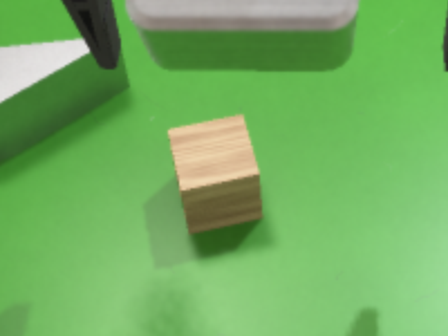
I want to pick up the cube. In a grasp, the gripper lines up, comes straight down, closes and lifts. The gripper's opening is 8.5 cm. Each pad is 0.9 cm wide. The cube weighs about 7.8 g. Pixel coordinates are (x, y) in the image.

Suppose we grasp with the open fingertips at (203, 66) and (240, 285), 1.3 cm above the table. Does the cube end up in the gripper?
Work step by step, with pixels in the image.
Way in: clear.
The fingers overlap it by 1.0 cm from their tips.
Width at the pads: 2.3 cm
Once gripped, the pads press on it head-on.
Weight: about 7.8 g
Center of mass: (215, 174), 0.2 cm horizontally from the middle of where it's gripped
The pads can hold that.
Answer: Yes
